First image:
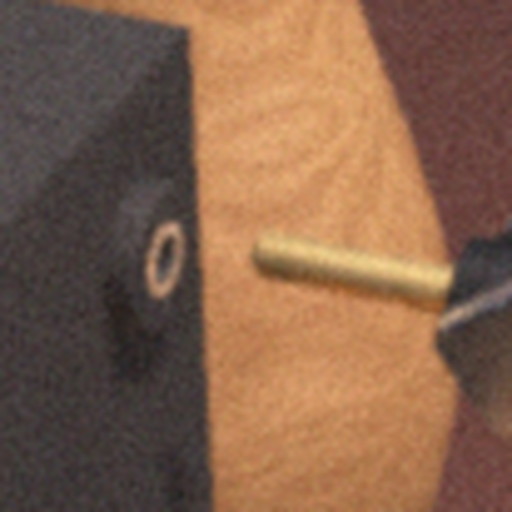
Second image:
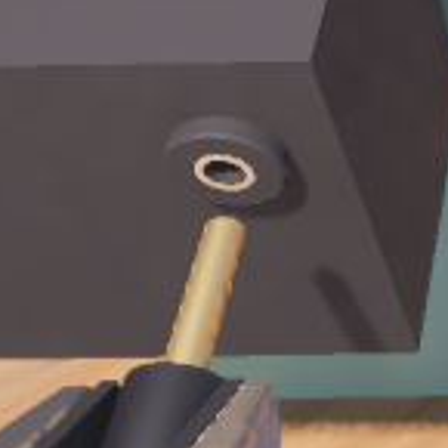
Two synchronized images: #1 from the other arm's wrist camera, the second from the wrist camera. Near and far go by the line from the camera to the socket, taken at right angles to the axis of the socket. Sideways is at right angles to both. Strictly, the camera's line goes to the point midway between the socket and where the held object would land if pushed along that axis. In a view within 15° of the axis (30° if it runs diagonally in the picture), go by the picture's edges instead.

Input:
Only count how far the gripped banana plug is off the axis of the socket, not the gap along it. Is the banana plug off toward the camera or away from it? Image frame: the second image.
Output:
toward
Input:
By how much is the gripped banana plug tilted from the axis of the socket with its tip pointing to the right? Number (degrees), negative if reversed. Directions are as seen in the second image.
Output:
0
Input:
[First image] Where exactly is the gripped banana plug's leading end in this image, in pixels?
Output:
(257, 252)
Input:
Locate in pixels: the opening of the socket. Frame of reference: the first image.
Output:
(165, 259)
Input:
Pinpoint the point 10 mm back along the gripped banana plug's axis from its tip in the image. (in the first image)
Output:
(372, 275)
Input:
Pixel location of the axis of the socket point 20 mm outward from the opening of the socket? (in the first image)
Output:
(393, 306)
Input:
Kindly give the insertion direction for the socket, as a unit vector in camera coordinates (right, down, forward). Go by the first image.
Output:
[-0.95, -0.20, 0.25]
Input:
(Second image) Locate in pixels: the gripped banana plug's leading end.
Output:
(227, 224)
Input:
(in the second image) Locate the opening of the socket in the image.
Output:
(224, 172)
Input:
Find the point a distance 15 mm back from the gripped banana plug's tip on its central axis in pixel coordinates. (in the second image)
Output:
(188, 357)
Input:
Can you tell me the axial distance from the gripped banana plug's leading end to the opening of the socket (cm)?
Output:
0.72
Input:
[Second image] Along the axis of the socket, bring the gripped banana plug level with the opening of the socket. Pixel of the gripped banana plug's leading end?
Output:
(244, 167)
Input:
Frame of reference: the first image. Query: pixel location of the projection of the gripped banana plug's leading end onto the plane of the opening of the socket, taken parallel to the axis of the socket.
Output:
(176, 236)
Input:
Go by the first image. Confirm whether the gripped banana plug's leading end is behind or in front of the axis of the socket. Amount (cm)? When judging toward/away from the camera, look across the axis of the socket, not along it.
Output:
0.14 cm behind
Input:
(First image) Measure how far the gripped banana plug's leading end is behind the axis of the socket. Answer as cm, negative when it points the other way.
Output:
0.14
